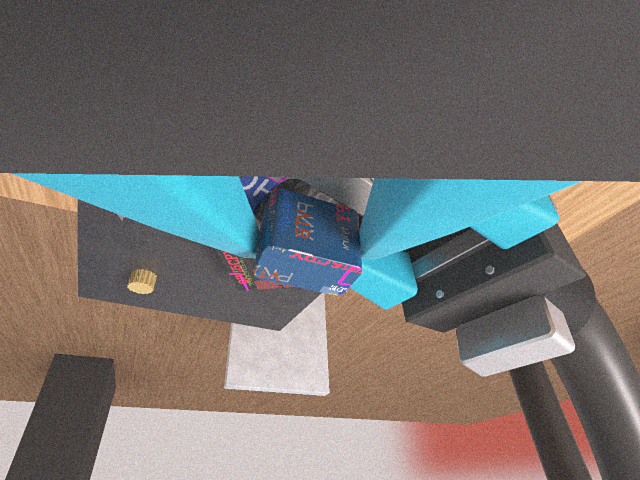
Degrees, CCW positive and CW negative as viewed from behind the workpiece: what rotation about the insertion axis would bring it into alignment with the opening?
-16°

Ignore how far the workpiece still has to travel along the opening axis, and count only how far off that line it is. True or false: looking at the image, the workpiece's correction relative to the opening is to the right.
True

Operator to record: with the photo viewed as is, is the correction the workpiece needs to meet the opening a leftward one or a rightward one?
Rightward

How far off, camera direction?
2.7 mm too close to the camera.

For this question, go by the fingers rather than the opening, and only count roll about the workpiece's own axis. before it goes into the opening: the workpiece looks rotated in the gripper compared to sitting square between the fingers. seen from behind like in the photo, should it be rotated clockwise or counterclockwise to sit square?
counterclockwise
